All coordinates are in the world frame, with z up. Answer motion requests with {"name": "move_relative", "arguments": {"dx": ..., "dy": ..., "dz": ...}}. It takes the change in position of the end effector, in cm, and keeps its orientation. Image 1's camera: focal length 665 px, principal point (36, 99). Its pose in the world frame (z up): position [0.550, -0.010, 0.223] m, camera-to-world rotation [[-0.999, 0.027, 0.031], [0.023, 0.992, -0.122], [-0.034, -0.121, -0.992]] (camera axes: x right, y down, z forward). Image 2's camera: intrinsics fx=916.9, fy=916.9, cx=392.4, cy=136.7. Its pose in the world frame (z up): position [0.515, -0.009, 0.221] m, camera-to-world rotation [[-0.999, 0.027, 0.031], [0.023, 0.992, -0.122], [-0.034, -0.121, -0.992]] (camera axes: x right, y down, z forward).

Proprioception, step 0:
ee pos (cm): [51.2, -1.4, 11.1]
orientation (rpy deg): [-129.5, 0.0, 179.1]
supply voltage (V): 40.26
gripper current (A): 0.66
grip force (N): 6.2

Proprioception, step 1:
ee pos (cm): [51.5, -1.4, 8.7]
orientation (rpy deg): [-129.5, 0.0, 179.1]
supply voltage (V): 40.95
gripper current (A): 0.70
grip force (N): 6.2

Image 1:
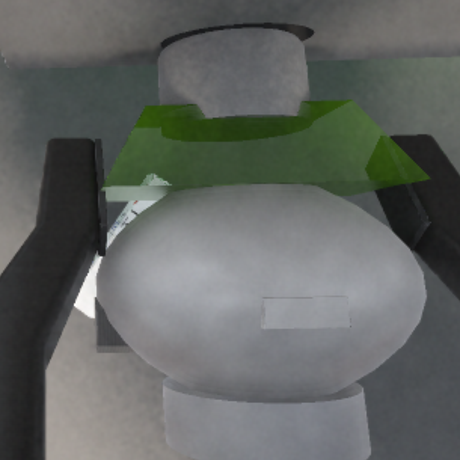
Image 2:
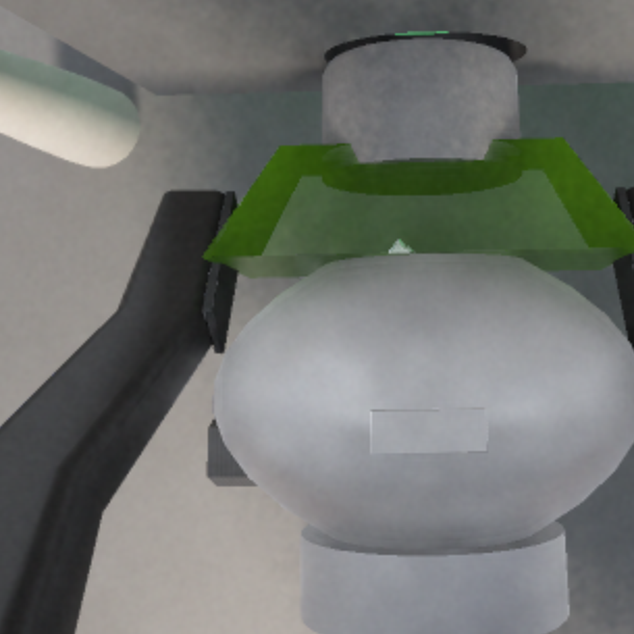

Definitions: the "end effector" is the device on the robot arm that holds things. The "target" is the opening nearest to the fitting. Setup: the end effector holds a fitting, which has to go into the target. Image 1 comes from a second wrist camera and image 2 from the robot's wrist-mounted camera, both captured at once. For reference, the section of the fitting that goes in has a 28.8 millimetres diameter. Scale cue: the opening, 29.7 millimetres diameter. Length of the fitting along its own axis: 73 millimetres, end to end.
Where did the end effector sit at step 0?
[51.2, -1.4, 11.1]
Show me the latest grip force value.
6.2 N
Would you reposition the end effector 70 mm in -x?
{"name": "move_relative", "arguments": {"dx": -7.0, "dy": 0.0, "dz": 0.0}}
